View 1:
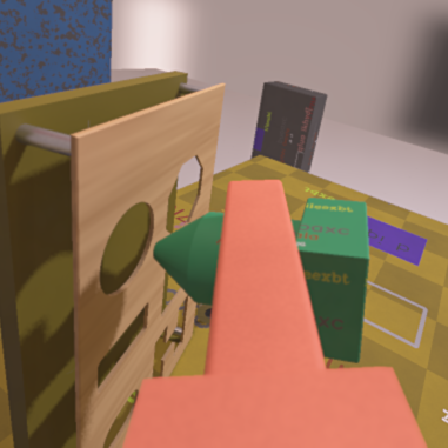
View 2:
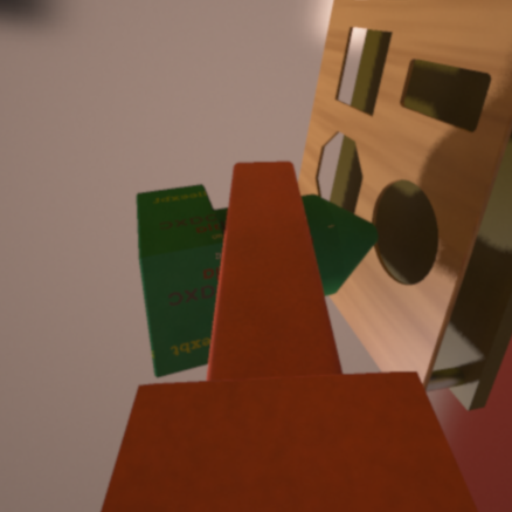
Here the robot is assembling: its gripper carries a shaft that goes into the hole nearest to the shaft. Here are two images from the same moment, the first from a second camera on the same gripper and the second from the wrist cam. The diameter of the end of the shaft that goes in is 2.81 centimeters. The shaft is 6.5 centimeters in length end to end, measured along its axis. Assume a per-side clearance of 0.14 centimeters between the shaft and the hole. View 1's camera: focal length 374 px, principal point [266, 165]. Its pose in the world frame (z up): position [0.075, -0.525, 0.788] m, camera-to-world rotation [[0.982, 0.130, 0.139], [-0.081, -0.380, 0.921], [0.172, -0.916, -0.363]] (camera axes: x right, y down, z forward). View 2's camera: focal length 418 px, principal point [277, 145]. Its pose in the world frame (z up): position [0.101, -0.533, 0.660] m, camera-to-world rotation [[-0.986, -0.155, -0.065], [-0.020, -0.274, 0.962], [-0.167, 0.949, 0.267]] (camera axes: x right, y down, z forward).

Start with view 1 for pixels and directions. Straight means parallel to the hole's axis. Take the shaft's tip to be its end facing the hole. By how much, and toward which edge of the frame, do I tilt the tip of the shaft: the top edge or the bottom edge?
9° toward the top edge
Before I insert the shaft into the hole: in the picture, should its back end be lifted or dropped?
Dropped
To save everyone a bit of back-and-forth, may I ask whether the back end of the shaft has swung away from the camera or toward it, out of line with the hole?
Toward
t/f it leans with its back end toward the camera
true
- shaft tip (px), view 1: [157, 250]
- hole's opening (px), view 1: [129, 247]
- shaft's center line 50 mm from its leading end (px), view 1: [312, 269]
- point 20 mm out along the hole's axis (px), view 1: [186, 265]
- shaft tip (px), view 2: [372, 232]
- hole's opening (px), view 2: [401, 231]
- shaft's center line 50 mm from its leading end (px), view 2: [203, 266]
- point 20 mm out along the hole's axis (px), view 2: [343, 232]
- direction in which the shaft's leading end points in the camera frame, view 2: [0.95, -0.11, 0.30]
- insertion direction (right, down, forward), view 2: [0.93, 0.06, 0.36]
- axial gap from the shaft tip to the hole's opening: 9.0 mm
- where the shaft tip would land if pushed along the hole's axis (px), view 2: [397, 232]
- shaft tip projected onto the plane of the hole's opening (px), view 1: [132, 242]
